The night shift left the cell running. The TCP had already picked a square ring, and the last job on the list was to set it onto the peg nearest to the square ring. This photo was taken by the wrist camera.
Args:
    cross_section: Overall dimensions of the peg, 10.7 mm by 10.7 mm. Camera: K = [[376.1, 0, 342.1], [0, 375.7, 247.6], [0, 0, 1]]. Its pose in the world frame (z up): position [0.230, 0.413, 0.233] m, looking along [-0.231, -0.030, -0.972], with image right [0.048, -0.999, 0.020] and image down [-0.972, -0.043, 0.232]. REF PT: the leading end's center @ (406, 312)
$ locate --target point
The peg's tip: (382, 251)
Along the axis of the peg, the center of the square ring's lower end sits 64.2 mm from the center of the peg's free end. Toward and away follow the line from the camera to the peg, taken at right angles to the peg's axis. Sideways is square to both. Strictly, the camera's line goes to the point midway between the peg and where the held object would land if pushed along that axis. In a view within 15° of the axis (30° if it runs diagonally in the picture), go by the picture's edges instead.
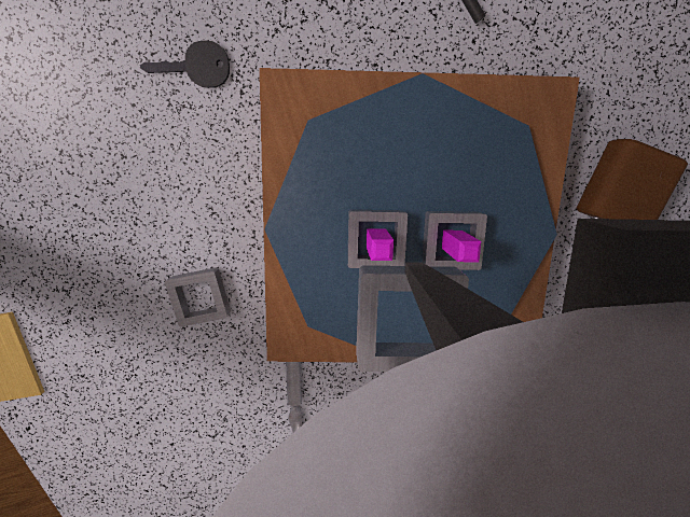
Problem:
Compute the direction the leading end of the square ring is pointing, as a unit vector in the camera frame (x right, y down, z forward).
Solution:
[-0.03, -0.23, 0.97]

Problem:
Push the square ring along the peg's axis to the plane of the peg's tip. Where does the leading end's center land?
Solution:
(382, 260)

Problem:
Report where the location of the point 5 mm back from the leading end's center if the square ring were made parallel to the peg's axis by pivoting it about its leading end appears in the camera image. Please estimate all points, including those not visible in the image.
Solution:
(409, 319)

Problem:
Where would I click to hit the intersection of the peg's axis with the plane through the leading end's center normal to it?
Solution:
(407, 298)

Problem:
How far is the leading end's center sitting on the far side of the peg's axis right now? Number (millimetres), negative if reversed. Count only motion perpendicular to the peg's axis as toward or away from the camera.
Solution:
4.2

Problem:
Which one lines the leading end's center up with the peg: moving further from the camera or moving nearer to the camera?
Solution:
Nearer

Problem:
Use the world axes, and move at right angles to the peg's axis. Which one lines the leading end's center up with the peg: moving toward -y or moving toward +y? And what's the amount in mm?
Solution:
+y, 0.1 mm

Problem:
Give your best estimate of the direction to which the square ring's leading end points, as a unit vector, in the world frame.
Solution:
[0.00, 0.01, -1.00]

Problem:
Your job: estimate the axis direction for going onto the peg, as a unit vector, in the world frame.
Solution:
[0.00, 0.00, -1.00]

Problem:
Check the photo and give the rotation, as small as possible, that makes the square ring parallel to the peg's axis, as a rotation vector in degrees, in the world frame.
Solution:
[0, 0, 0]
